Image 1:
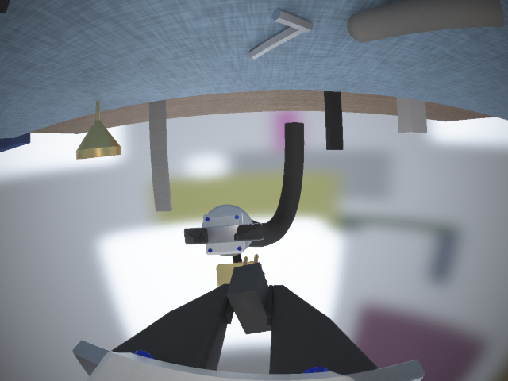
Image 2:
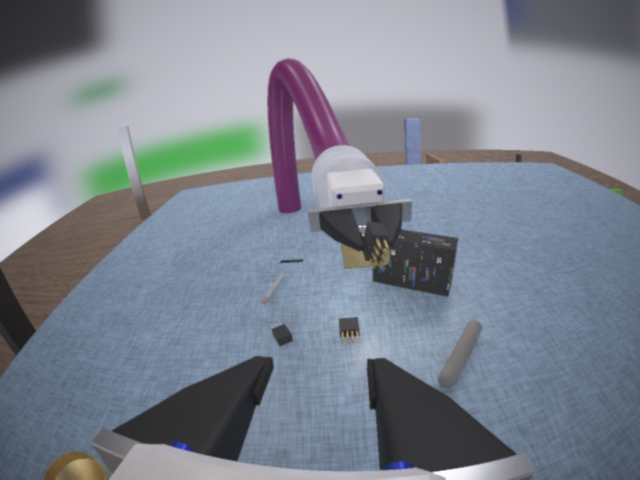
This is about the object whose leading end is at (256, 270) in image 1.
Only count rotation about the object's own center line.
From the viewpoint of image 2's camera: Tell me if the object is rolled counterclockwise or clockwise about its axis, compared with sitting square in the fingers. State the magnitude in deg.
clockwise, 15 deg
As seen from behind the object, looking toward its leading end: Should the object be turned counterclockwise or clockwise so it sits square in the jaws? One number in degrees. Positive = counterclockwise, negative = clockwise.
-15
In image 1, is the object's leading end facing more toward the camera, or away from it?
away
